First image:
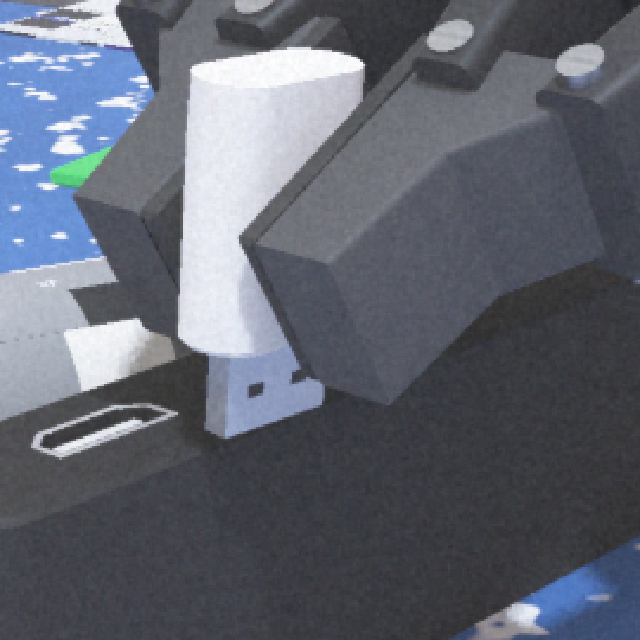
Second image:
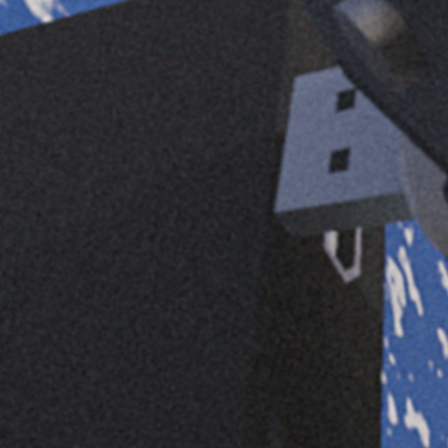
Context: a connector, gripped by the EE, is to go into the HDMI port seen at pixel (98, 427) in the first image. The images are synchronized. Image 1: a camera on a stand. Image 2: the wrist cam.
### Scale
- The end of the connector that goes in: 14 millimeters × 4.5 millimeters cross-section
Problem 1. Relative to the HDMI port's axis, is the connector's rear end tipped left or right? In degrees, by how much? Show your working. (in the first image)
Leading end at [258, 416]
30 mm back along its center line: [275, 120]
If it were straight, that would be at [253, 117]
The difference has a component of 22.4 px right
At about 10.69 px/mm, that's 22.4 / 10.69 = 2.1 mm
Its rear end leans asin(2.1 / 30) = 4° that way, so its leading end points left
Final answer: Right, 4°
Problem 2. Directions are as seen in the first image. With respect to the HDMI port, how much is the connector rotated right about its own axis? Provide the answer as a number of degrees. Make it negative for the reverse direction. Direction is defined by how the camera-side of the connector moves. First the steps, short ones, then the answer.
Across its leading end, its midline runs from [241, 409] to [274, 423]
Matched to the HDMI port, that would run from [241, 409] to [275, 423]
So it's rolled about 1° left
Final answer: -1
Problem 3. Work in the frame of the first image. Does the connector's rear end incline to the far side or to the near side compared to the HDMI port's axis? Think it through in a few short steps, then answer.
If it were straight, the connector would be seen about 69° from end-on
It's seen about 68° from end-on
Its rear end leans 69 - 68 = 1° to the near side, so its leading end points to the far side
Final answer: Near side
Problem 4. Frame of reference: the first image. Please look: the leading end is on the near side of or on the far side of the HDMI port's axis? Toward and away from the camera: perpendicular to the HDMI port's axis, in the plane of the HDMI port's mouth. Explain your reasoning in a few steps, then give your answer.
The first image: leading end at [258, 416], HDMI port at [98, 427]
The second image: leading end at [297, 162], HDMI port at [344, 200]
Let g be the gap along the axis, d the offset away from the first image's camera, and s the offset to the right in the first image
s ≈ 15.8 mm
In the first image it looks 0.5 mm out along the axis: 0.93 g + 0.36 d - 0.01 s = 0.5
In the second image it looks -3.2 mm across the axis (down is positive): 1.0 d + 0.01 s = -3.2
Solving: g = 2.0 mm, d = -3.4 mm
Final answer: Near side
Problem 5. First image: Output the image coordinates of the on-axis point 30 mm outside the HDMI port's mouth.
[84, 132]
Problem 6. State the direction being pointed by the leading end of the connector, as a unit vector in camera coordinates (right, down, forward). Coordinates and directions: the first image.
[-0.10, 0.90, 0.42]
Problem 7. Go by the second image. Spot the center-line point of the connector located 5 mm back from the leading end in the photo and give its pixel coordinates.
[368, 149]
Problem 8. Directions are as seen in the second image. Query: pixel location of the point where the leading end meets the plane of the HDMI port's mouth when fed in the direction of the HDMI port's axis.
[268, 167]
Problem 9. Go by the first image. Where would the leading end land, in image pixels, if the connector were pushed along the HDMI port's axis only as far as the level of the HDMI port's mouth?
[258, 436]
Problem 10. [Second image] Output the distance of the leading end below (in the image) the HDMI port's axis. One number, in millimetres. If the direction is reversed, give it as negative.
-3.4
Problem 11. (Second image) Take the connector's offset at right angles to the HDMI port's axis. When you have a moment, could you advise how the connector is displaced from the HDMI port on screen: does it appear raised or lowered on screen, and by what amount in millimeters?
Raised, 3.4 mm
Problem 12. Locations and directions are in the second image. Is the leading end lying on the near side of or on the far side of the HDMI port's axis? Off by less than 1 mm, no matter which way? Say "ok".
Near side
